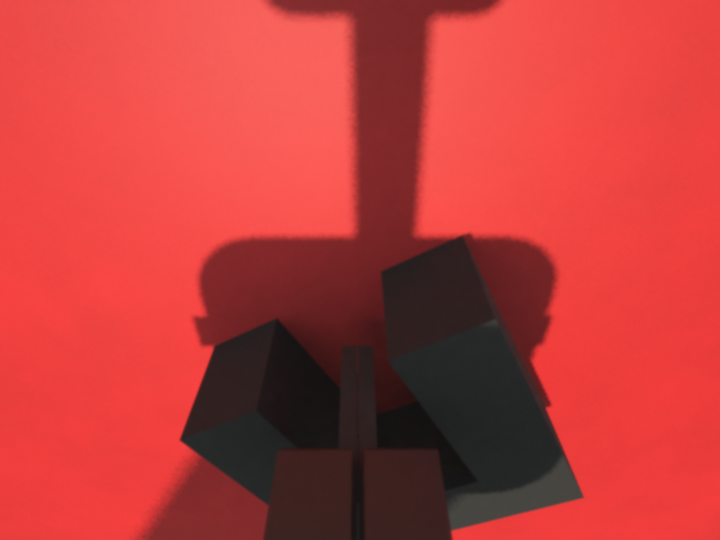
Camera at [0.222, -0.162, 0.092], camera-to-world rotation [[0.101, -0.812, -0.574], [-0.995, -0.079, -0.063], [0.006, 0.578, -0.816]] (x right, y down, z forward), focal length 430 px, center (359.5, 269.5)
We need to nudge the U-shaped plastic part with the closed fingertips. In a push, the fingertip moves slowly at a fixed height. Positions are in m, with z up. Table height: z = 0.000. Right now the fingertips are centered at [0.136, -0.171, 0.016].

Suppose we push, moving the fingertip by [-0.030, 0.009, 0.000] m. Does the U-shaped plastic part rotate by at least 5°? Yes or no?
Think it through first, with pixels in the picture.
The push goes from [357, 372] to [316, 438].
In the picture, it goes mostly down.
The center of mass is at [400, 427].
The push's line passes left of the center of mass.
Pushing down, left of the center of mass, turns it counterclockwise.
Answer: Yes

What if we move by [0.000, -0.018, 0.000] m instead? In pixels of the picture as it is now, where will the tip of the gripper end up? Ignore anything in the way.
[424, 376]

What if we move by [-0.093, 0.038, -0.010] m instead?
[240, 504]

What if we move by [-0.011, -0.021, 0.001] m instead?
[429, 408]

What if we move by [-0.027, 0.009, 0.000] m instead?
[319, 431]
